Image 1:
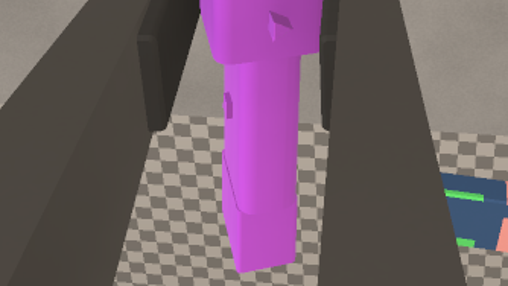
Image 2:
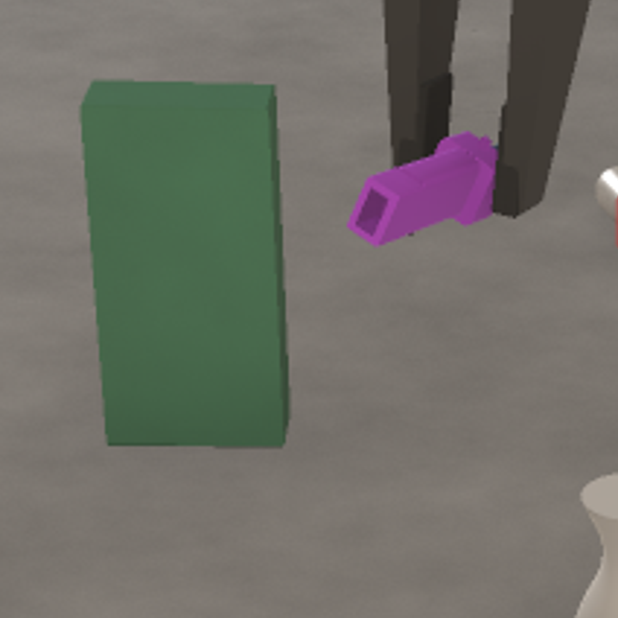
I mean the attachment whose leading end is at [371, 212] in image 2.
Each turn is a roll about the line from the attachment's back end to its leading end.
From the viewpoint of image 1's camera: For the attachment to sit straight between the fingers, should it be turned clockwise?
Yes
